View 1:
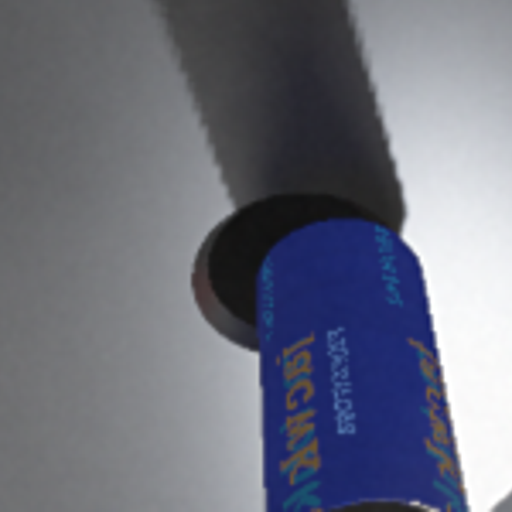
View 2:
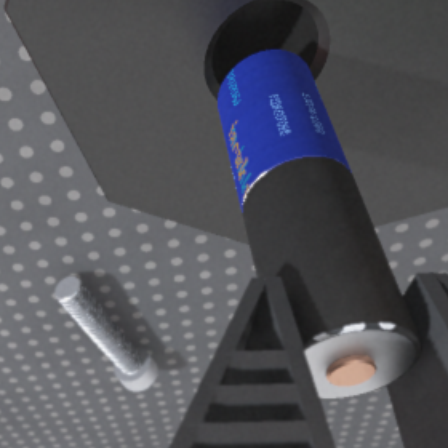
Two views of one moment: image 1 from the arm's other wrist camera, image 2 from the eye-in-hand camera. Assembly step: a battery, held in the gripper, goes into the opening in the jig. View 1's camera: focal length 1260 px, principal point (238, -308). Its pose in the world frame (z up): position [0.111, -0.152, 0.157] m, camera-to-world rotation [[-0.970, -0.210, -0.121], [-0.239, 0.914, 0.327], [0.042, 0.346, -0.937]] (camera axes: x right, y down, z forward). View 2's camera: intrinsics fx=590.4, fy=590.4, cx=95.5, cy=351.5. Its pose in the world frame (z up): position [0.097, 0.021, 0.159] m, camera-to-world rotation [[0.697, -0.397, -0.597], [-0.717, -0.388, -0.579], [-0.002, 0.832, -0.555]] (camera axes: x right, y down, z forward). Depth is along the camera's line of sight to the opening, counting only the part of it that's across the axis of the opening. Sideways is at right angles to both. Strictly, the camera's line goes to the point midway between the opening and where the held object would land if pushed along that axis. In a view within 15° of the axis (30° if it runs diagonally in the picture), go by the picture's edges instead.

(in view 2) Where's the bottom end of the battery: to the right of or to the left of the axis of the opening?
Left

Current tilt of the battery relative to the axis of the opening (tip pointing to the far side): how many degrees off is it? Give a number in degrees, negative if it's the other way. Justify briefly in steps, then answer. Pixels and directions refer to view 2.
Tip at (263, 94)
50 mm back along its center line: (323, 283)
If it were straight, that would be at (315, 289)
The difference has a component of 2.8 px to the near side
At about 4.0 px/mm, that's 2.8 / 4.0 = 0.7 mm
Its back end leans asin(0.7 / 50) = 1° that way, so its tip points to the far side
Answer: 1

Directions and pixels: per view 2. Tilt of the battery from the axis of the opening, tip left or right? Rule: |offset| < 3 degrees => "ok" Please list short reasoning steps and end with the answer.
Tip at (263, 94)
50 mm back along its center line: (323, 283)
If it were straight, that would be at (315, 289)
The difference has a component of 9.0 px right
At about 7.13 px/mm, that's 9.0 / 7.13 = 1.3 mm
Its back end leans asin(1.3 / 50) = 1° that way, so its tip points left
Answer: ok

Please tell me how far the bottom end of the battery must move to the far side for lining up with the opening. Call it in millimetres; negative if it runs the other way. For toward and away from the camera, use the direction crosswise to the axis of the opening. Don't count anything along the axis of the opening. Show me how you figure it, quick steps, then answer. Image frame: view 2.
View 2: tip at (263, 94), opening at (265, 58)
View 1: tip at (340, 283), opening at (298, 277)
Let g be the gap along the axis, d the offset away from view 2's camera, and s the offset to the right in view 2
s ≈ -2.0 mm
In view 2 it looks 5.9 mm out along the axis: 0.54 g + 0.84 d + 0.01 s = 5.9
In view 1 it looks 1.1 mm out along the axis: 0.71 g - 0.54 d - 0.44 s = 1.1
Solving: g = 3.8 mm, d = 4.6 mm
Answer: -4.6
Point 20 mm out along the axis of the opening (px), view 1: (316, 438)
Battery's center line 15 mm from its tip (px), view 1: (354, 404)
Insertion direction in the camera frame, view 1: [-0.04, -0.35, 0.94]
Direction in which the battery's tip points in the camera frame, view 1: [-0.01, -0.34, 0.94]
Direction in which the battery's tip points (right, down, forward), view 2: [-0.01, -0.82, 0.57]
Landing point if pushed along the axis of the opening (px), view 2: (260, 83)
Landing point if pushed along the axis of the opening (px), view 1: (336, 256)

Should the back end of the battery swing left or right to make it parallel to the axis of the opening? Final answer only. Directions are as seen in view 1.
Right

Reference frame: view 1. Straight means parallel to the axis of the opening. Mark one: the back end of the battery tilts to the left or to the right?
left
